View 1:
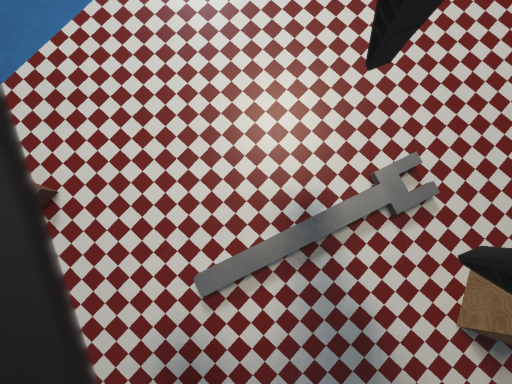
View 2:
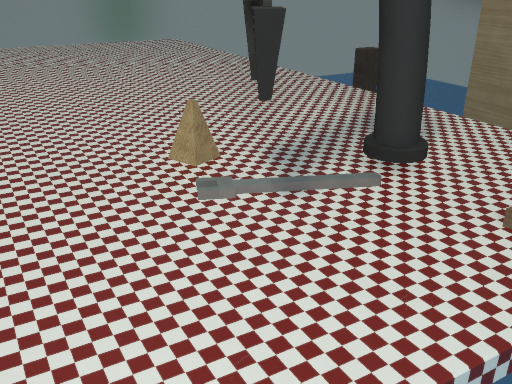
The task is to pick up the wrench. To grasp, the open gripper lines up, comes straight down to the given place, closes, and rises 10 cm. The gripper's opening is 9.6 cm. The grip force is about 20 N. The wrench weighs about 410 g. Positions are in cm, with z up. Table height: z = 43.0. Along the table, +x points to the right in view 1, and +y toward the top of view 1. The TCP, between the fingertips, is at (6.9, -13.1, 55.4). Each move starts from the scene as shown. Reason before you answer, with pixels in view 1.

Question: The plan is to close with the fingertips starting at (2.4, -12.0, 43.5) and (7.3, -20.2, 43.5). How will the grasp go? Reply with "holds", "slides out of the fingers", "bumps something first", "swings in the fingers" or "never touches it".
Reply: Open fingertips: (294, 176) and (353, 271)
Their height above the table: 0.5 cm
Way in: clear.
The fingers overlap it by 0.6 cm from their tips.
Width at the pads: 1.8 cm
Once gripped, the pads press on it head-on.
Weight: about 410 g
Center of mass: (324, 223), 0.1 cm horizontally from the middle of where it's gripped
The pads can hold that.
Answer: holds

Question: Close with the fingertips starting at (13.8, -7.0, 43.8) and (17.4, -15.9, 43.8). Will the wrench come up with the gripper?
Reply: Open fingertips: (419, 122) and (468, 221)
Their height above the table: 0.8 cm
Way in: clear.
Between the pads: nothing. They close 0.7 cm to the side of it.
Answer: No.

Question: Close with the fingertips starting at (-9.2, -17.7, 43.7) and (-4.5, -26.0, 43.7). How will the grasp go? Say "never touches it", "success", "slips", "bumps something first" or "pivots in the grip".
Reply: Open fingertips: (162, 241) and (215, 343)
Their height above the table: 0.7 cm
Way in: clear.
Between the pads: nothing. They close 0.3 cm to the side of it.
Answer: never touches it
